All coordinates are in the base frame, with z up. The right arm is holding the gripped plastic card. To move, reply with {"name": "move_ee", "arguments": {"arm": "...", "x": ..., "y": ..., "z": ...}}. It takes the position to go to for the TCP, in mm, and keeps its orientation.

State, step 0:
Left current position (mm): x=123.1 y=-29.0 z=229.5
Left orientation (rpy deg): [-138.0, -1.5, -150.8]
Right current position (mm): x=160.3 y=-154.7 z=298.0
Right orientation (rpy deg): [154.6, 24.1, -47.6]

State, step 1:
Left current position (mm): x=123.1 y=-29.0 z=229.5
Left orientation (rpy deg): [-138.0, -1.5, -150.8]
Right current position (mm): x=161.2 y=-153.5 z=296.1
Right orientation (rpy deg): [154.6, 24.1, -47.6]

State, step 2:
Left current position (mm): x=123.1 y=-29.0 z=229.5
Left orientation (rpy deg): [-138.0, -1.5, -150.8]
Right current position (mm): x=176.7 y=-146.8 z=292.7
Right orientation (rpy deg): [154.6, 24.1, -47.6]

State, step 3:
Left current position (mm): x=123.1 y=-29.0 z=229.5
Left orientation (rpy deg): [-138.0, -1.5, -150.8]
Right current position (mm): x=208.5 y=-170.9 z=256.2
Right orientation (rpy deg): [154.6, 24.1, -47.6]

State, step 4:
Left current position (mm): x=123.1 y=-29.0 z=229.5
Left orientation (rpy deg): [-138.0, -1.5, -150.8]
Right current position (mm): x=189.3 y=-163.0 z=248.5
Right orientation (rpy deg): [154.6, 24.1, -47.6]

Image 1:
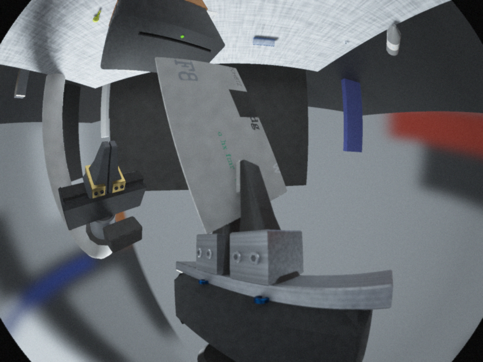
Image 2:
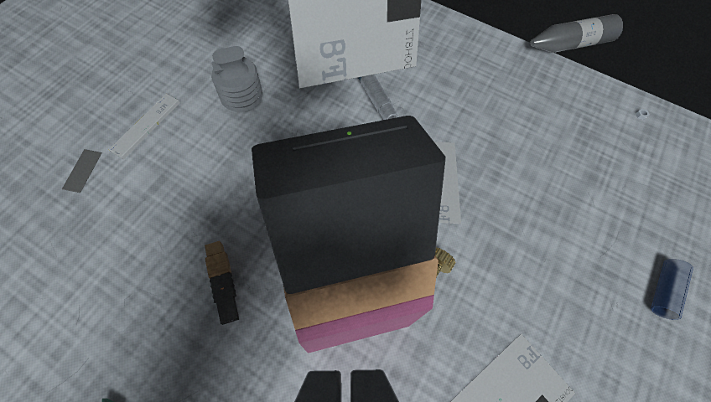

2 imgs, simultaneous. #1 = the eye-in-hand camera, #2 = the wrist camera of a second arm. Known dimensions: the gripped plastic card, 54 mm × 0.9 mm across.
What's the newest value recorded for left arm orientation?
[-138.0, -1.5, -150.8]
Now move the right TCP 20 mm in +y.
{"name": "move_ee", "arguments": {"arm": "right", "x": 189.3, "y": -143.0, "z": 248.5}}
